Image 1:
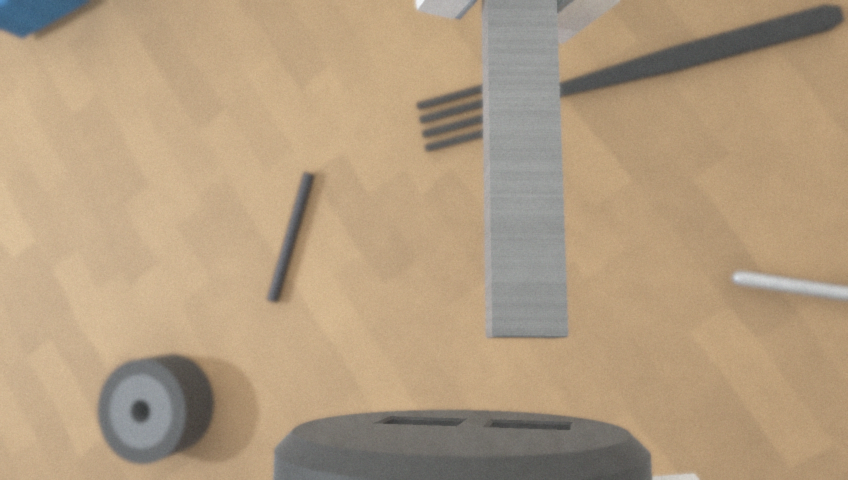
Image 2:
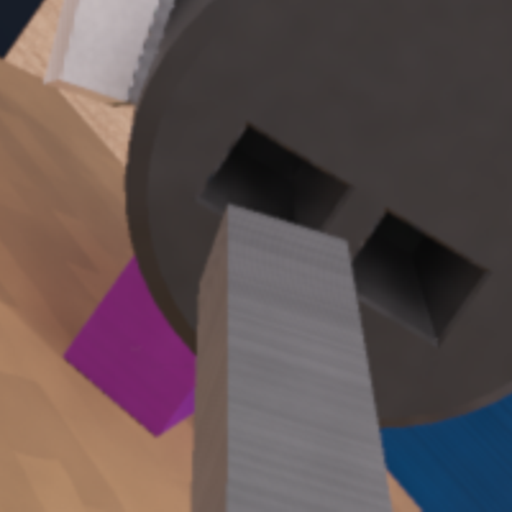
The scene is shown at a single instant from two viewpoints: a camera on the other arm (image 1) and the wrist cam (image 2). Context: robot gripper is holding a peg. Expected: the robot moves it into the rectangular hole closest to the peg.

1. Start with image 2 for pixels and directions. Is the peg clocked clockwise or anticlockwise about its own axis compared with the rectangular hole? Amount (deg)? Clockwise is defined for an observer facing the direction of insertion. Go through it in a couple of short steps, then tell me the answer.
Across its leading end, its midline runs from [213, 243] to [331, 279]
Matched to the rectangular hole, that would run from [220, 229] to [324, 292]
So it's rolled about 14° anticlockwise
Answer: 14° anticlockwise
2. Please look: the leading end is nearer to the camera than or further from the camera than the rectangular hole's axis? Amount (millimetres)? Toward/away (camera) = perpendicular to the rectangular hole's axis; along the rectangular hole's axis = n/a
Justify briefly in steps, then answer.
Image 2: leading end at [272, 261], rectangular hole at [274, 193]
Image 1: leading end at [525, 337], rectangular hole at [529, 424]
Let g be the gap along the axis, d the offset away from image 2's camera, and s the offset to the right in image 2
s ≈ -0.8 mm
In image 2 it looks 6.0 mm out along the axis: 0.36 g + 0.93 d + 0.01 s = 6.0
In image 1 it looks 12.8 mm out along the axis: 0.99 g + 0.1 d - 0.07 s = 12.8
Solving: g = 12.7 mm, d = 1.5 mm
Answer: 1.5 mm further
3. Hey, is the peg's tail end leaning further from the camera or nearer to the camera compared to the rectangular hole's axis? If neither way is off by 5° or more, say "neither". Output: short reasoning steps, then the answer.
Leading end at [272, 261]
30 mm back along its center line: [283, 436]
If it were straight, that would be at [287, 427]
The difference has a component of 8.4 px further from the camera
At about 12.71 px/mm, that's 8.4 / 12.71 = 0.7 mm
Its tail end leans asin(0.7 / 30) = 1° that way, so its leading end points nearer to the camera
Answer: neither
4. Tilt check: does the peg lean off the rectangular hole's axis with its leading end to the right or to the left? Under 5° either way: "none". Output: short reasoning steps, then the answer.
Leading end at [272, 261]
30 mm back along its center line: [283, 436]
If it were straight, that would be at [287, 427]
The difference has a component of 4.6 px to the left
At about 13.77 px/mm, that's 4.6 / 13.77 = 0.3 mm
Its tail end leans asin(0.3 / 30) = 1° that way, so its leading end points to the right
Answer: none
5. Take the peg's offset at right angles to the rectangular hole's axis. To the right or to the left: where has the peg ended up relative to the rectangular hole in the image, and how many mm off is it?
To the left, 0.8 mm
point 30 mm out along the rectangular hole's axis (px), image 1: [524, 224]
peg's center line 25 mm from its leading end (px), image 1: [521, 180]
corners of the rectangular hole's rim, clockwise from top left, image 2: [248, 126], [349, 188], [300, 259], [199, 198]
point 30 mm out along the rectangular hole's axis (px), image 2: [288, 328]
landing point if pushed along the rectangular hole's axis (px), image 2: [268, 209]
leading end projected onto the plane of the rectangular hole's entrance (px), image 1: [527, 422]
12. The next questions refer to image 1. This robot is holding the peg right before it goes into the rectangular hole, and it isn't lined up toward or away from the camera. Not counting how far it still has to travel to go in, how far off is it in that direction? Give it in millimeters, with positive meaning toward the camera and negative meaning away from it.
-1.8 mm
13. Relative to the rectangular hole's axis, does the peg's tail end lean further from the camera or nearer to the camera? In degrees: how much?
1° further
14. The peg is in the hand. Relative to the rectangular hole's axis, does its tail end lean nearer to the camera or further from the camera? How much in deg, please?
1° further
